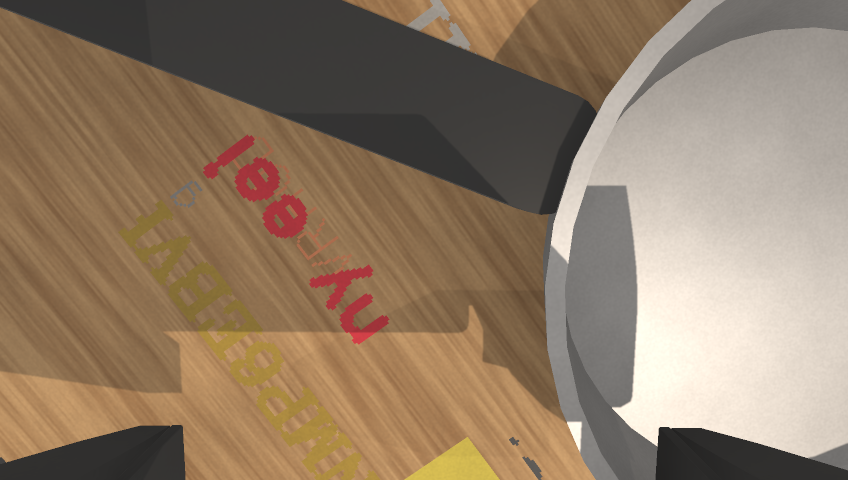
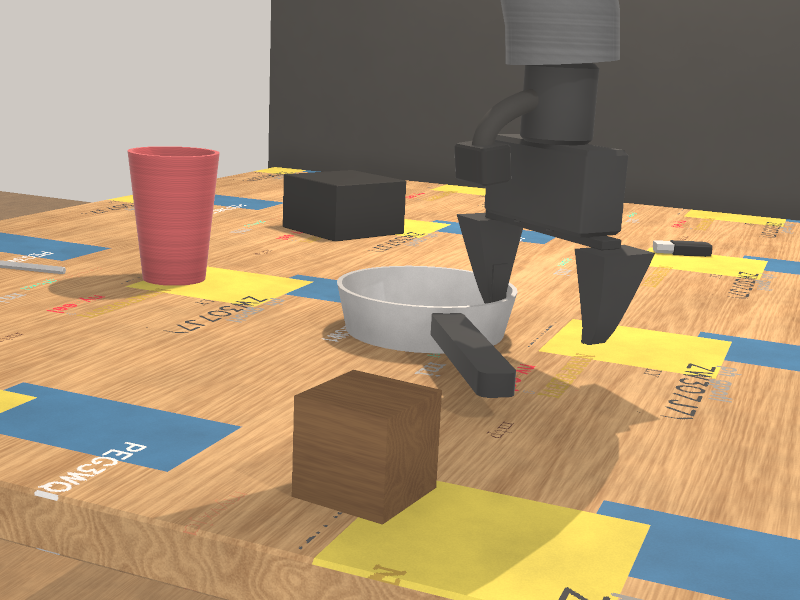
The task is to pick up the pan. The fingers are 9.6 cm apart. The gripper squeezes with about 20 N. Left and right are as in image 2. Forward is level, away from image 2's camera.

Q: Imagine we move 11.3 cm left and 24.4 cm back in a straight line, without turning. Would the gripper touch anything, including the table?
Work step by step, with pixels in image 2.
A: Path of the gripper's tip: (541, 323) to (359, 453)
Height above the table: 2.4 cm to 2.4 cm
After 3.3 cm, a finger hits the pan at (489, 314).
Answer: Yes.
